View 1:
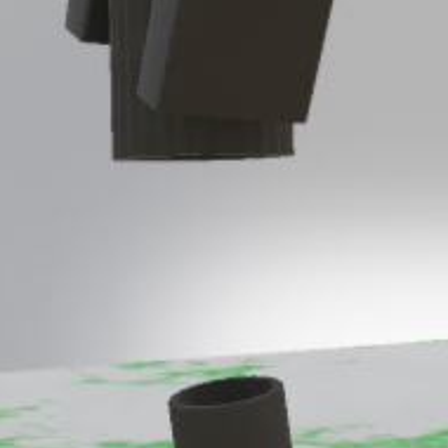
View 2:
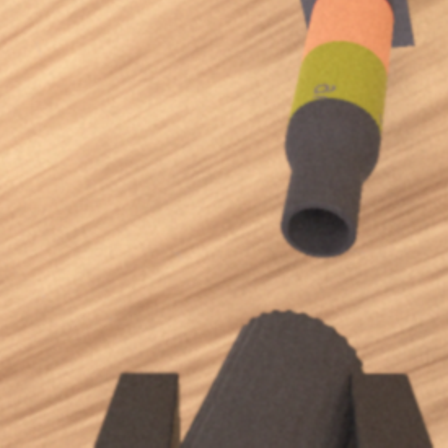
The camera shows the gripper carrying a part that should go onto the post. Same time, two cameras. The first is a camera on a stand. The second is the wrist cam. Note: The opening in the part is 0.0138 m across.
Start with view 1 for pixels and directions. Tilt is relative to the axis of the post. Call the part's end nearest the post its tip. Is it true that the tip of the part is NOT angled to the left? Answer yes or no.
no
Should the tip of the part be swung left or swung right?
It should be swung right.
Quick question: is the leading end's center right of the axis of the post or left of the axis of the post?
Right
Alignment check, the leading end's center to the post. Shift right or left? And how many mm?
Left, 1 mm
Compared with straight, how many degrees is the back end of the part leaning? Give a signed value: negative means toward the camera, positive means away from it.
+11.8°
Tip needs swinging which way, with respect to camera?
Away from the camera.
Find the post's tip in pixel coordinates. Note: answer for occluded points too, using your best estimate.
(225, 391)
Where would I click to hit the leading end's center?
(204, 157)
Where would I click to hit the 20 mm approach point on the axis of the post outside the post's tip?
(200, 206)
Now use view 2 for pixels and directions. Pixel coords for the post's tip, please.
(318, 231)
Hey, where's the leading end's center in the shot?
(299, 367)
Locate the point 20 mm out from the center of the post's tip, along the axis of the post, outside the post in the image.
(300, 339)
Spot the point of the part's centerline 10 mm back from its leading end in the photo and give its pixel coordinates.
(275, 424)
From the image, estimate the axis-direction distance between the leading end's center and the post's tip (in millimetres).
25 mm
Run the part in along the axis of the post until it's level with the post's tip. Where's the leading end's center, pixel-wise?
(321, 227)
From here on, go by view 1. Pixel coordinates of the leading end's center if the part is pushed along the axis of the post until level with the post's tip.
(235, 390)
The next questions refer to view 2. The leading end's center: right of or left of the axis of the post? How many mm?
0 mm
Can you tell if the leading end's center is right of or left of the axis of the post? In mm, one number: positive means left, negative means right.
0
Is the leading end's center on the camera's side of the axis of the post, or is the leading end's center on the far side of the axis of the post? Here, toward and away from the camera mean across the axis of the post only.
Camera's side
